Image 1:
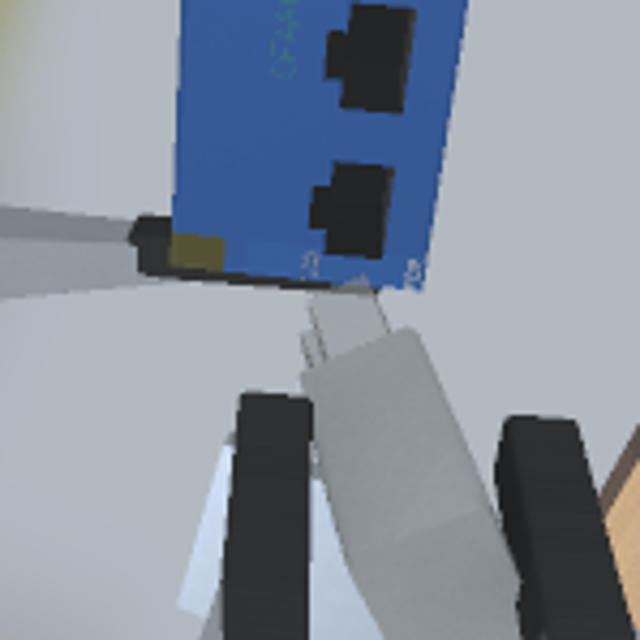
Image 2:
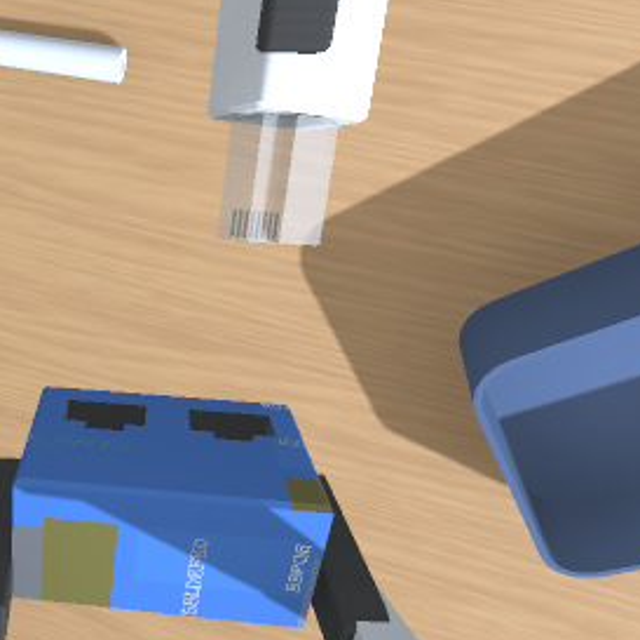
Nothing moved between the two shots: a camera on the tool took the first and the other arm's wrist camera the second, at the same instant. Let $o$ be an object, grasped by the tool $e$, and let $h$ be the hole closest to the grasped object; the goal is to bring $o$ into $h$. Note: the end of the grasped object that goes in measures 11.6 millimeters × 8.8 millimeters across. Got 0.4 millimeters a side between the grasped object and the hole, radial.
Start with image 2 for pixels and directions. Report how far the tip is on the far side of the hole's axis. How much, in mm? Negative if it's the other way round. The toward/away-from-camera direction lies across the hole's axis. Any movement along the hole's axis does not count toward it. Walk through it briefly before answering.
Image 2: tip at [267, 242], hole at [230, 422]
Image 1: tip at [355, 329], hole at [358, 211]
Let g be the gap along the axis, d the offset away from image 2's camera, and s the offset to the right in image 2
s ≈ 0.7 mm
In image 2 it looks 24.4 mm out along the axis: 0.91 g + 0.41 d = 24.4
In image 1 it looks 0.3 mm across the axis (right is positive): 0.97 d - 0.24 s = 0.3
Solving: g = 26.6 mm, d = 0.5 mm
Answer: +0.5

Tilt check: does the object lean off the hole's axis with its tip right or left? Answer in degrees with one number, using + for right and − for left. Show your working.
Tip at [267, 242]
20 mm back along its center line: [291, 76]
If it were straight, that would be at [297, 73]
The difference has a component of 5.6 px left
At about 8.45 px/mm, that's 5.6 / 8.45 = 0.7 mm
Its rear end leans asin(0.7 / 20) = 2° that way, so its tip points right
Answer: +2

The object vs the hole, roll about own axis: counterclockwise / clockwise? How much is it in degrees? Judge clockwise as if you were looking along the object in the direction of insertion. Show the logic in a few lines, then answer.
Across its tip, its midline runs from [231, 240] to [302, 244]
Matched to the hole, that would run from [223, 240] to [312, 245]
So it's rolled about 28° counterclockwise
Answer: counterclockwise, 28 degrees

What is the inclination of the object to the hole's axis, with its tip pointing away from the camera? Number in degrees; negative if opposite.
-12
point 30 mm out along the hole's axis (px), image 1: [351, 340]
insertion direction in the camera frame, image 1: [0.11, -0.55, 0.83]
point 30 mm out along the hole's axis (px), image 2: [266, 215]
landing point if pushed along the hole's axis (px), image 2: [236, 422]
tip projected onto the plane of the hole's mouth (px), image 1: [360, 217]

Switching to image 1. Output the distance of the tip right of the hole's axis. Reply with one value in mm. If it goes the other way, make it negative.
+0.3

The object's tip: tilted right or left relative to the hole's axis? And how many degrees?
left, 12 degrees

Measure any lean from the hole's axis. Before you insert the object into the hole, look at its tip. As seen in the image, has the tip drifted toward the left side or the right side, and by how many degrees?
The left side, 12 degrees
